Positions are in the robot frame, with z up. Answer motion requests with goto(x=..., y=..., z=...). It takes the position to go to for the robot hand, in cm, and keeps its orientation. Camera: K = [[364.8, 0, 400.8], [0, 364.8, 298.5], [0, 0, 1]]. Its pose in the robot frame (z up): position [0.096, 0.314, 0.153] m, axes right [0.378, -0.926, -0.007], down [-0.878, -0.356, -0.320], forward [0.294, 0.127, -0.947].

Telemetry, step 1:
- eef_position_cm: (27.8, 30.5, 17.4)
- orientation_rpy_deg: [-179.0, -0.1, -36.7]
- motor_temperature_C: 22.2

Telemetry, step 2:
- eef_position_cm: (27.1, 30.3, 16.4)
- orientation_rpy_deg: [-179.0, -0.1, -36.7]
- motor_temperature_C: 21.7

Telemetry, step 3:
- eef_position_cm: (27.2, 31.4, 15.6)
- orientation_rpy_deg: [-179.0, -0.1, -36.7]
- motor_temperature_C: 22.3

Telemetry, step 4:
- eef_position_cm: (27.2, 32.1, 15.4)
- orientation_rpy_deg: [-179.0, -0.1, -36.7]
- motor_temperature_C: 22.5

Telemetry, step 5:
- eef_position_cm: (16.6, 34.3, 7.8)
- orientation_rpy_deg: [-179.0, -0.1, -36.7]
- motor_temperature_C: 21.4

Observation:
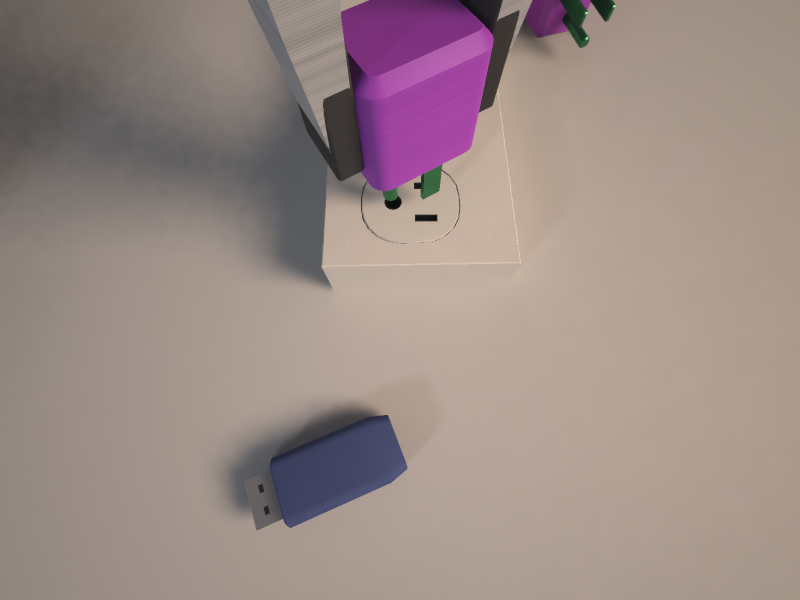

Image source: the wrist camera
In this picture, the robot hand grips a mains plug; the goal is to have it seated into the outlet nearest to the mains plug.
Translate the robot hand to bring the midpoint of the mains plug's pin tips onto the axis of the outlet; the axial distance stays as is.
goto(x=16.5, y=34.1, z=7.8)
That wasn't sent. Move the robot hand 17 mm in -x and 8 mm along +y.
goto(x=14.9, y=35.1, z=7.8)
